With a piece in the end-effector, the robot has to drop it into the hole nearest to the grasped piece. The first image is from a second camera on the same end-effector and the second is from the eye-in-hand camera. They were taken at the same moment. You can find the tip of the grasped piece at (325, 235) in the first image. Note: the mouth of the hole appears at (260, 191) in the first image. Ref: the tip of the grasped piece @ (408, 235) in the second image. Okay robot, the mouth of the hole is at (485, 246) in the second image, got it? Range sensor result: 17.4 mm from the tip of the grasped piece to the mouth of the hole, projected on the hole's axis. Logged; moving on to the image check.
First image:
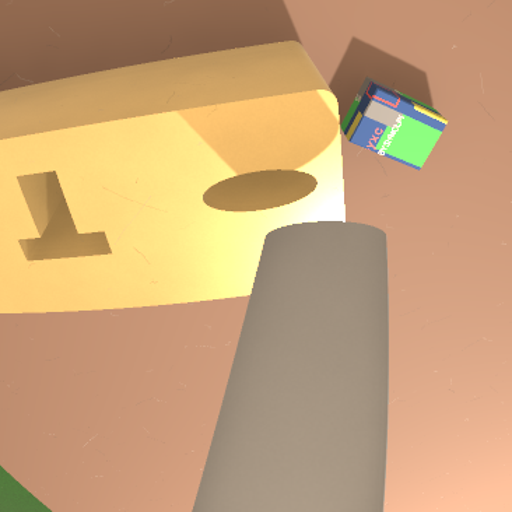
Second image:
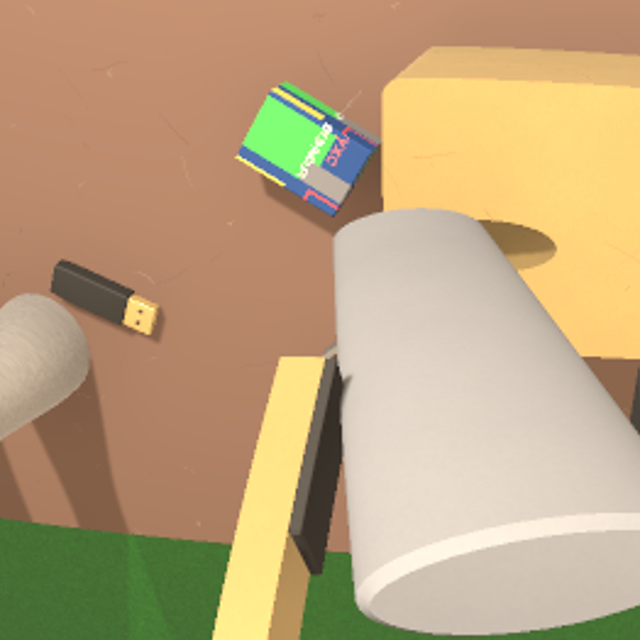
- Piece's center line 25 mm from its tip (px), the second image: (419, 264)
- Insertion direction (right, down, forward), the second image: [0.02, -0.47, 0.88]
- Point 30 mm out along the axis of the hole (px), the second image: (476, 292)
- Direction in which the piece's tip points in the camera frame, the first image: [0.18, -0.51, 0.84]
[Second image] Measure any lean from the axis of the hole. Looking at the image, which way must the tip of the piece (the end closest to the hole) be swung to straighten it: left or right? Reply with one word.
right
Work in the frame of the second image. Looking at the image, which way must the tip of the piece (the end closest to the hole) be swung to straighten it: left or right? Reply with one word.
right
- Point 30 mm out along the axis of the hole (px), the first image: (267, 247)
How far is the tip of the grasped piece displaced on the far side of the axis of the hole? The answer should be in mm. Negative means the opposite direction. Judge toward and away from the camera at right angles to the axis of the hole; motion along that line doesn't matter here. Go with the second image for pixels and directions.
-3
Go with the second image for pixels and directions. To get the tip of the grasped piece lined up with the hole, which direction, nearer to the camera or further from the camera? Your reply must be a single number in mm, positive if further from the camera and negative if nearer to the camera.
3
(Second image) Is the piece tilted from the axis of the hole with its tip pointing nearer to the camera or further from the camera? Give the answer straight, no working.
Further
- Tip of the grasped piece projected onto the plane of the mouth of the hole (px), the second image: (419, 212)
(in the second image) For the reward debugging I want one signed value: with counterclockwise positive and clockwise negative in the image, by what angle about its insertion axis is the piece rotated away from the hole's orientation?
2°
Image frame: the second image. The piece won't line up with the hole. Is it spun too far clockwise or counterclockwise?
It's spun 2° too far counterclockwise.
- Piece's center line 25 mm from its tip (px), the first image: (318, 300)
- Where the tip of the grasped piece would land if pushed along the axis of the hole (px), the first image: (315, 205)
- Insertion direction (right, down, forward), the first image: [-0.05, -0.40, 0.92]
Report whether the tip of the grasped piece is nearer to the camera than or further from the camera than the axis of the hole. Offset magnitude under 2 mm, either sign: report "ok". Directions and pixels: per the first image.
Further
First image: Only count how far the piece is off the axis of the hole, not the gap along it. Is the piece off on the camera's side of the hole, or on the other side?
the other side
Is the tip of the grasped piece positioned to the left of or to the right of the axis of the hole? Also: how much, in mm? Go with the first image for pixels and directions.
17 mm right
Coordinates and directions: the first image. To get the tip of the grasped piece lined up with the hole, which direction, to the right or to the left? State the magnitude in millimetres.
17 mm left
